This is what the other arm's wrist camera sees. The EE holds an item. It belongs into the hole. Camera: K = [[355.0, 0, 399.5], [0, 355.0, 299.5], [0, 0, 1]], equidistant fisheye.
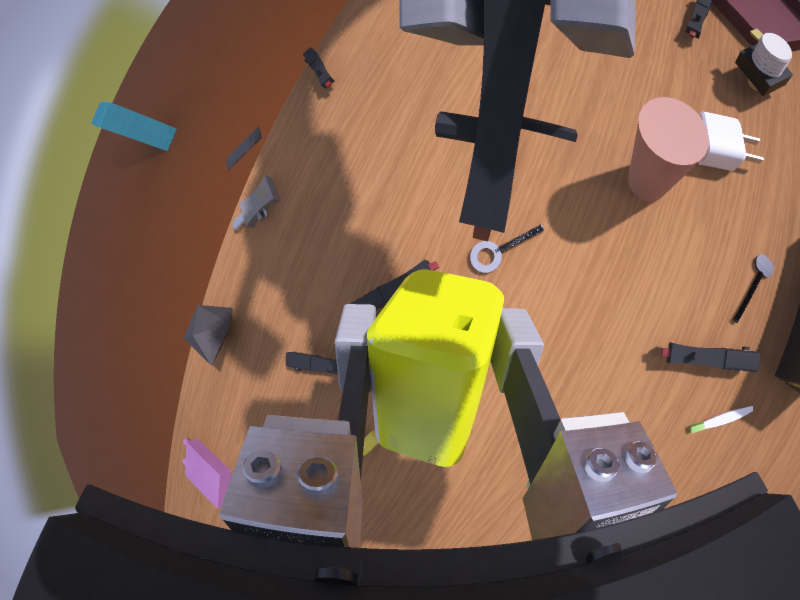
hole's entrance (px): [462, 322]
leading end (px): [482, 233]
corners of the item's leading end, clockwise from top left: [476, 225], [491, 229], [488, 242], [472, 238]
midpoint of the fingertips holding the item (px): [522, 36]
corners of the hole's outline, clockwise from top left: [457, 314], [473, 317], [468, 331], [451, 327]
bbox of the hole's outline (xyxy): [451, 314, 473, 331]
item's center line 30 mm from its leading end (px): [510, 59]
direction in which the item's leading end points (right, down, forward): [-0.02, 0.69, 0.72]
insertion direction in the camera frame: [0.00, 0.82, 0.58]
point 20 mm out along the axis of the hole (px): [473, 233]
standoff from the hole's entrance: 20 mm
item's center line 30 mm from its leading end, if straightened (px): [496, 57]
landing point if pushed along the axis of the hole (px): [469, 324]
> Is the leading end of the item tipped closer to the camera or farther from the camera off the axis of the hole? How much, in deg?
farther, 10°
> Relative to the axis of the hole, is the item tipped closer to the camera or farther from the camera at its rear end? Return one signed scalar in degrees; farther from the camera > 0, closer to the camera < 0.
-10
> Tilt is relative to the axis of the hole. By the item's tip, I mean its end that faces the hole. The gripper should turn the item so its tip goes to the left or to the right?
So the tip goes to the right.
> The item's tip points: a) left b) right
a
